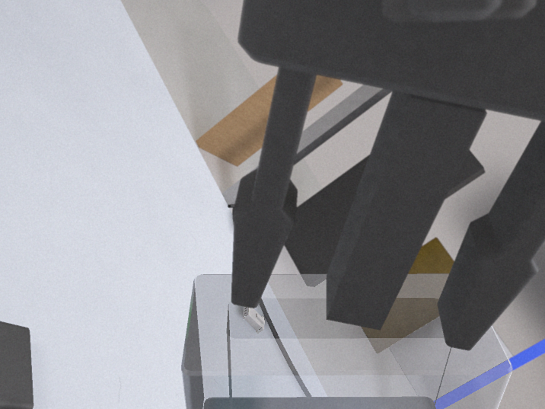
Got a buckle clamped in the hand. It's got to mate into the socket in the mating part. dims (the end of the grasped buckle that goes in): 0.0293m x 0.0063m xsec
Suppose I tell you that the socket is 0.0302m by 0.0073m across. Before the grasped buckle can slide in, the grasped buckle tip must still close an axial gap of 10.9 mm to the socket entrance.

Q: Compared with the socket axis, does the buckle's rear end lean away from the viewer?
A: no

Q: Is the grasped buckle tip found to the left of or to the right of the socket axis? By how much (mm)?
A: right, 1.2 mm

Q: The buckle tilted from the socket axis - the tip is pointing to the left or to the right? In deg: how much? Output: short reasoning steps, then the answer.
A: Tip at x=350, y=304
30 mm back along its center line: x=456, y=53
If it were straight, that would be at x=386, y=36
The difference has a component of 70.6 px to the right
At about 13.09 px/mm, that's 70.6 / 13.09 = 5.4 mm
Its rear end leans asin(5.4 / 30) = 10° that way, so its tip points to the left
Answer: left, 10°

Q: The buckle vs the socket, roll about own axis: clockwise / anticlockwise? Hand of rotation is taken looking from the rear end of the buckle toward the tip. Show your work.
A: Across its tip, its midline runs from x=234, y=281 to x=466, y=327
Matched to the socket, that would run from x=233, y=291 to x=463, y=317
So it's rolled about 6° clockwise
Answer: clockwise

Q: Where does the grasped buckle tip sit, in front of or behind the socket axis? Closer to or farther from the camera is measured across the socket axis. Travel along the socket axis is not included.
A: in front

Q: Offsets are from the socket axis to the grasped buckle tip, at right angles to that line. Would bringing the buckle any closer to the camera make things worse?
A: Yes

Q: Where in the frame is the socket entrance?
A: x=339, y=317

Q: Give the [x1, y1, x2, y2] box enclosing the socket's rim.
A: [225, 297, 459, 338]

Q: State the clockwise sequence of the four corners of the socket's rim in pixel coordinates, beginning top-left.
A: x=228, y=298, x=442, y=297, x=459, y=338, x=225, y=338

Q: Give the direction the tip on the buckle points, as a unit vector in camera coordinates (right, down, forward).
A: [-0.17, 0.78, 0.60]

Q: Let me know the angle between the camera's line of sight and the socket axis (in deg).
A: 44°

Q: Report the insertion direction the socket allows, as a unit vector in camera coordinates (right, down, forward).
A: [0.00, 0.85, 0.53]

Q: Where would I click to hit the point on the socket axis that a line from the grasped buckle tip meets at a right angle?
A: x=346, y=255

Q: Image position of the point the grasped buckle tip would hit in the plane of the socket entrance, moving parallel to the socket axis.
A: x=342, y=369
